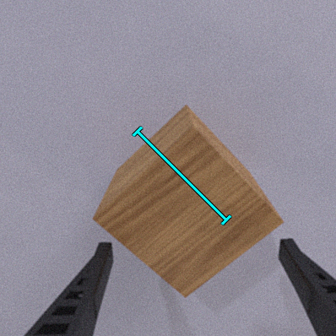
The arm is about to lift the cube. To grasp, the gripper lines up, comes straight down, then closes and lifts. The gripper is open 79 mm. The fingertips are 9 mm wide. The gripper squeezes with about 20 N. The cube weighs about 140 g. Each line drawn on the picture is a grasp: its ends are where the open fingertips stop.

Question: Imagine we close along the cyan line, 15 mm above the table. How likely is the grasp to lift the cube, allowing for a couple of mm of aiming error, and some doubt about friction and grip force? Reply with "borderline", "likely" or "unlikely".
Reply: likely
